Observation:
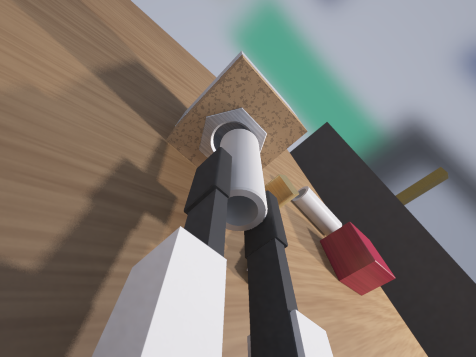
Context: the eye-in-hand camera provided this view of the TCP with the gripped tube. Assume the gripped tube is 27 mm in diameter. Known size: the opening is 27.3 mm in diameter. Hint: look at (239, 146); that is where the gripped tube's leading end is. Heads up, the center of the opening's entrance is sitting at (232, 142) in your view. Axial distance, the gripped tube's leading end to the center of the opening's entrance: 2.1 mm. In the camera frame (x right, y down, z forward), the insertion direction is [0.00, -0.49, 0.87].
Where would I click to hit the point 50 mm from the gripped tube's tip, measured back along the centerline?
(239, 187)
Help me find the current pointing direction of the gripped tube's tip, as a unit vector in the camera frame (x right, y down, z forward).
[0.01, -0.54, 0.84]
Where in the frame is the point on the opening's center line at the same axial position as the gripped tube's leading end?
(232, 143)
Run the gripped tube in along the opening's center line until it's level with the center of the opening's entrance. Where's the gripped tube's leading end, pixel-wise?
(239, 145)
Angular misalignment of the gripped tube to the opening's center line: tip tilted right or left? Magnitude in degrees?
right, 0.4°
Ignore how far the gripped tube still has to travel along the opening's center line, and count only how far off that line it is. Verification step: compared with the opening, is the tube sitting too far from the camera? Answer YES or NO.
YES
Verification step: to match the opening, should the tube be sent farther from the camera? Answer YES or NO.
NO
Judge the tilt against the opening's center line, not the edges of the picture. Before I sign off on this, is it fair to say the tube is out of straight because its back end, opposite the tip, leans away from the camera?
Yes
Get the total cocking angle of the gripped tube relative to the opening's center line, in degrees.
3.5°
